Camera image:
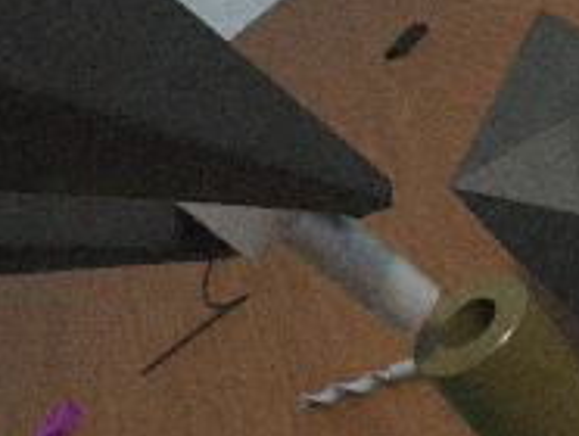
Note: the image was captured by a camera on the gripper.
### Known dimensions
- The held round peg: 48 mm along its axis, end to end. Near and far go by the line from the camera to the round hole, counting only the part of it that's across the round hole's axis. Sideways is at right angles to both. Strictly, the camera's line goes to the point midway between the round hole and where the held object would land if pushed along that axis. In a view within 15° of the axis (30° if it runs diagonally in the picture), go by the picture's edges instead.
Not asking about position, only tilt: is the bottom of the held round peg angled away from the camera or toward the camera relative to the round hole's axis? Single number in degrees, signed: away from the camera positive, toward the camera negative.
-6

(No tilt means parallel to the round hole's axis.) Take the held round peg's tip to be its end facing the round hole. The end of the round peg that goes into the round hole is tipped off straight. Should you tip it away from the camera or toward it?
away

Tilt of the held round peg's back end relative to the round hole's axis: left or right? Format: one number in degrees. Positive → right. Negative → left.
-11

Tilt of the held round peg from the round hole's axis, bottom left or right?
Right

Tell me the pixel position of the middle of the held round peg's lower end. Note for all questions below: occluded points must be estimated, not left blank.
[417, 309]

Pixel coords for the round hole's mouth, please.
[467, 323]

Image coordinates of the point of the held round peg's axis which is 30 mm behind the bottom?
[294, 211]

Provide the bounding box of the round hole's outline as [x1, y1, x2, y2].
[438, 297, 496, 349]

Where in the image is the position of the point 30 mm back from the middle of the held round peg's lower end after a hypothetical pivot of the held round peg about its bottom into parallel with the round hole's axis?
[319, 193]

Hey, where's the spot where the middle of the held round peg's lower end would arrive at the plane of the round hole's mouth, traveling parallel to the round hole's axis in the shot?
[442, 338]
